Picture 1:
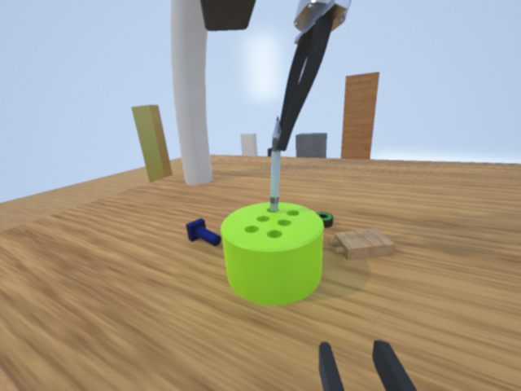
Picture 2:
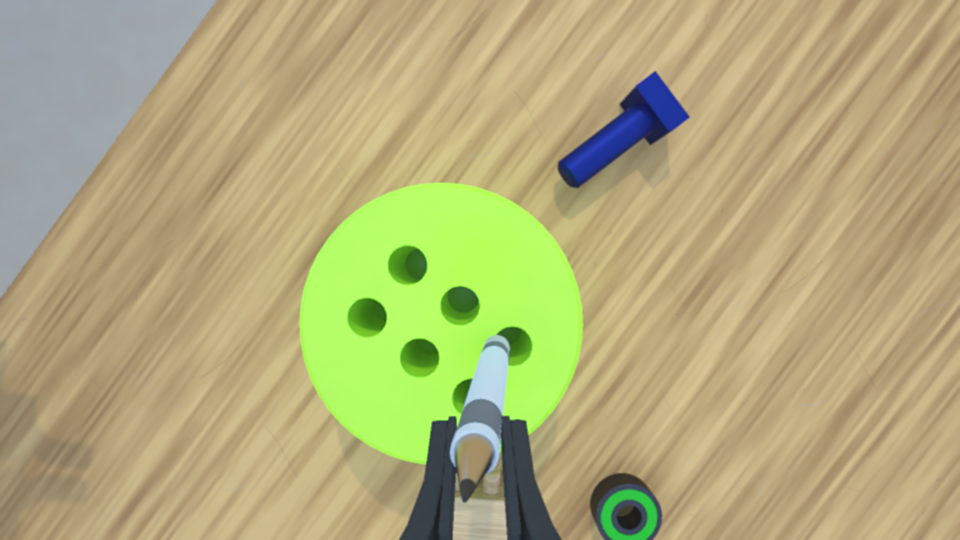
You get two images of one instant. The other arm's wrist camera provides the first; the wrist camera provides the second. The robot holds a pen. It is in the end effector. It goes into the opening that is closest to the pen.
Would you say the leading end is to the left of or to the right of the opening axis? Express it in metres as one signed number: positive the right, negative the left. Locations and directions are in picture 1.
0.0010
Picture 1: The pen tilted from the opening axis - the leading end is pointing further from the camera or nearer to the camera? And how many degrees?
further, 4°
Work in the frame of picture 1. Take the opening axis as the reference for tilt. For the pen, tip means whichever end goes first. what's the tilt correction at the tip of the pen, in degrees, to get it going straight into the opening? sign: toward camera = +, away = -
+4°
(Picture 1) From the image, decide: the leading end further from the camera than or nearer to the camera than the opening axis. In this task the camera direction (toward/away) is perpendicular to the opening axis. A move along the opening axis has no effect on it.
nearer
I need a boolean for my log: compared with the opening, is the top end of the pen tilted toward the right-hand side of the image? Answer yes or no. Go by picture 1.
yes
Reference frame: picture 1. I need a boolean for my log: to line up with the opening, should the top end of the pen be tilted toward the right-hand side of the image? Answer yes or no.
no
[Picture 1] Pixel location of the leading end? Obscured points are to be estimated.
[273, 210]
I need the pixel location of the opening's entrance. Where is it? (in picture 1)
[273, 209]
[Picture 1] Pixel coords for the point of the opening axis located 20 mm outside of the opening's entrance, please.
[272, 193]
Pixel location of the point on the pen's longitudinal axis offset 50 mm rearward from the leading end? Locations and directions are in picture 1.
[275, 166]
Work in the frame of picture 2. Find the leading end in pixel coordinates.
[496, 347]
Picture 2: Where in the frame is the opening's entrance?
[512, 346]
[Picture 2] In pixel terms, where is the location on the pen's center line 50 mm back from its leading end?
[486, 394]
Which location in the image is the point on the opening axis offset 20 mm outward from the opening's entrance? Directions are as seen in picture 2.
[516, 357]
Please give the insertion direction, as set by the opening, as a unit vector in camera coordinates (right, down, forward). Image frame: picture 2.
[0.00, -0.02, 1.00]
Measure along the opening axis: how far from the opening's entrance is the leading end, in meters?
0.0023 m
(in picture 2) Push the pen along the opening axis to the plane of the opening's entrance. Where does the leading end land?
[496, 346]
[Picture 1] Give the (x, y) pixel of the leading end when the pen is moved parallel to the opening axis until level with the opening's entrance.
[274, 211]
